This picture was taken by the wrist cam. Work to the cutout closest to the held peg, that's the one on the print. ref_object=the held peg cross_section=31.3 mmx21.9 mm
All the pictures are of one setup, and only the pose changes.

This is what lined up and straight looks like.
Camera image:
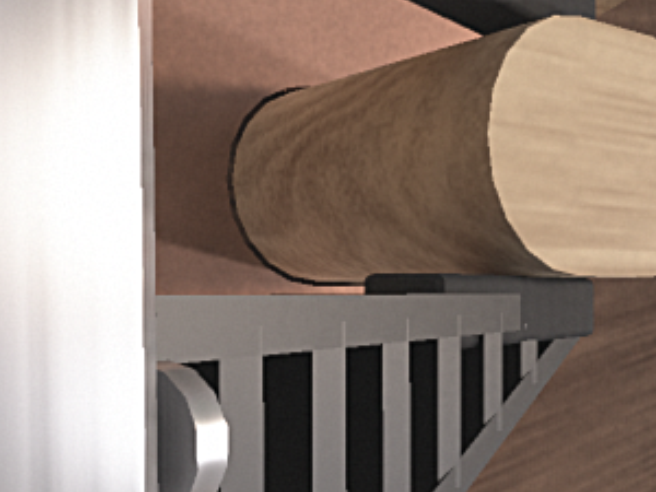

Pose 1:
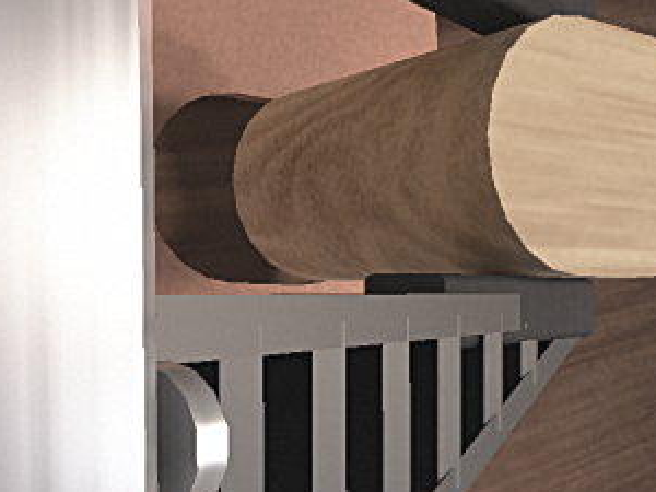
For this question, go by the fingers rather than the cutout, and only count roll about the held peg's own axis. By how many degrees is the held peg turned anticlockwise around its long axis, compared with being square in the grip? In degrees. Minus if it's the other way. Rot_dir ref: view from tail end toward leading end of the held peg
0
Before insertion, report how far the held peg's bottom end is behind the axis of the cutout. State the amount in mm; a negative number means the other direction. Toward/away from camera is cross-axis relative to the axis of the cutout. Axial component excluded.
4.2
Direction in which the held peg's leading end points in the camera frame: [-0.66, -0.03, 0.75]
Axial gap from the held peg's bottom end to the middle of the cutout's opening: 11.5 mm

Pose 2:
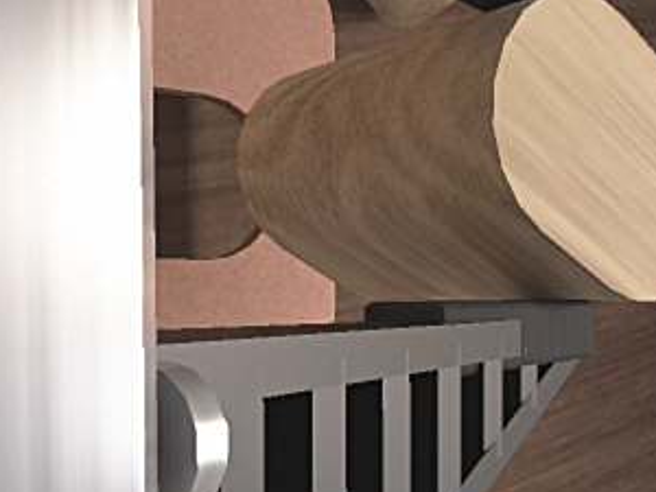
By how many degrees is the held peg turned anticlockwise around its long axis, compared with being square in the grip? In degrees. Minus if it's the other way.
-28
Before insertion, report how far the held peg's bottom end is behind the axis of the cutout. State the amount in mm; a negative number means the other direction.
7.4
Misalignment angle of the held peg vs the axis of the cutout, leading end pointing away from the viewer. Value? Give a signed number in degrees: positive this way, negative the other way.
0
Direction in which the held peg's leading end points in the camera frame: [-0.66, -0.03, 0.75]
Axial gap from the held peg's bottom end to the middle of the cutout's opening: 29.7 mm

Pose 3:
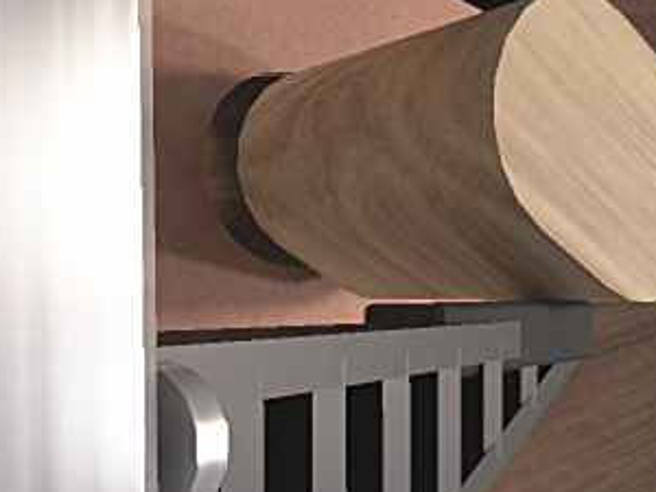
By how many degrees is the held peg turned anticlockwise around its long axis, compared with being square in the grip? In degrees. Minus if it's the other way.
-29
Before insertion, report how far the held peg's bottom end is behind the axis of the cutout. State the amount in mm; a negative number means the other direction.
0.1
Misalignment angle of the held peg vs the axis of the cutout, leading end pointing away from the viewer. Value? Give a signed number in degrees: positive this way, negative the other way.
0
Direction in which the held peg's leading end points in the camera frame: [-0.66, -0.03, 0.75]
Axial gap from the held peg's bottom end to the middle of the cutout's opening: 4.5 mm

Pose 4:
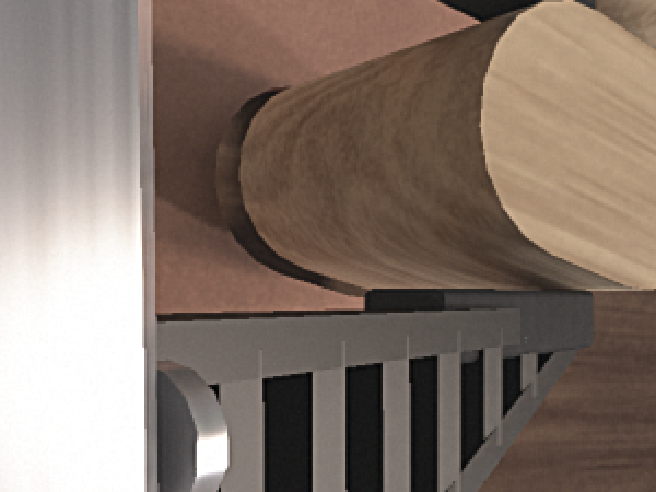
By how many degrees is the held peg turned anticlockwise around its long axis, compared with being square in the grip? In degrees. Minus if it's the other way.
-15
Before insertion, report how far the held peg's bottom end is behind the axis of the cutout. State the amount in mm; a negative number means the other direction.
-0.1
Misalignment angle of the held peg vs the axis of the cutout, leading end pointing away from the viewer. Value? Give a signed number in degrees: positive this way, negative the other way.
0
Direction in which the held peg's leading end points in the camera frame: [-0.63, -0.02, 0.78]
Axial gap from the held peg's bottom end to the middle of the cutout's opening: 4.8 mm

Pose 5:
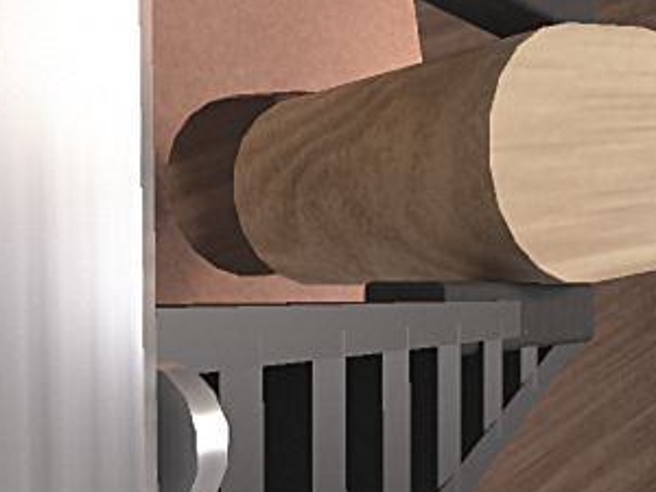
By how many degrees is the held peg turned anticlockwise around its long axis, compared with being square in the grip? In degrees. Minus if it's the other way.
8
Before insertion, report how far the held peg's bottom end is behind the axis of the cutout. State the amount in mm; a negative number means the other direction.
0.0
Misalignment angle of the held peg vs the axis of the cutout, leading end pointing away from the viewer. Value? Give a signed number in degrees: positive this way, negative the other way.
-1
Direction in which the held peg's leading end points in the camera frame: [-0.66, -0.03, 0.75]
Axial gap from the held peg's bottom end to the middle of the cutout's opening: 14.6 mm

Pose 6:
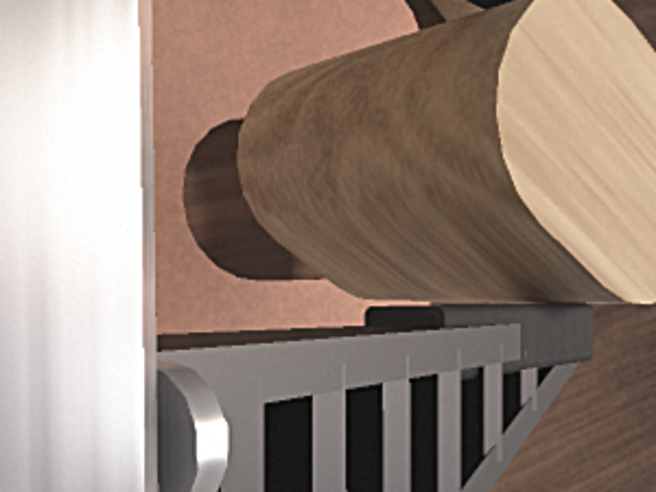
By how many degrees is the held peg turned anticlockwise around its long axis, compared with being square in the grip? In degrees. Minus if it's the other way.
-32
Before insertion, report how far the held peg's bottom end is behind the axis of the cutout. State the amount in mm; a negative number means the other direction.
-7.5
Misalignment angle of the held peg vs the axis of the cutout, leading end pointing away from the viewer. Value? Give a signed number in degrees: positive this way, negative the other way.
0
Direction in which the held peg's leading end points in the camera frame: [-0.66, -0.03, 0.75]
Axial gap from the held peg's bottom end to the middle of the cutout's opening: 26.0 mm

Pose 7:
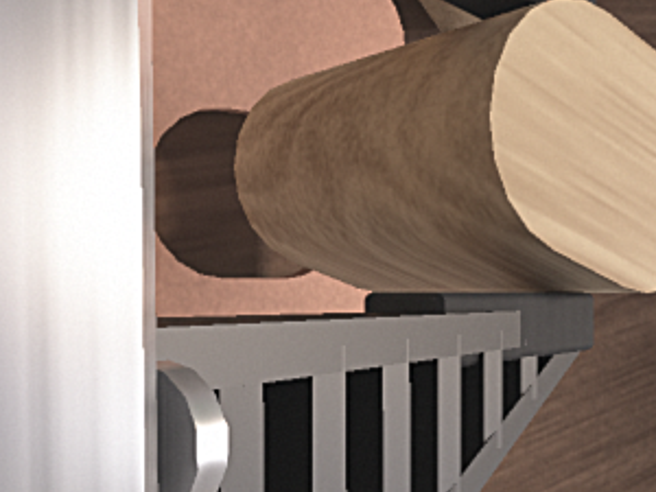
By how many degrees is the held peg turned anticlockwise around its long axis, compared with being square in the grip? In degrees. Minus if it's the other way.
-18
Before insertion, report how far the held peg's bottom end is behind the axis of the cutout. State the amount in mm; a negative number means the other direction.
-2.1
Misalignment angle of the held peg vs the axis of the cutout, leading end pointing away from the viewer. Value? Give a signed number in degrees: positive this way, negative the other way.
1
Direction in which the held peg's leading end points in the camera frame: [-0.66, -0.03, 0.75]
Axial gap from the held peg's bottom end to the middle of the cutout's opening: 25.0 mm
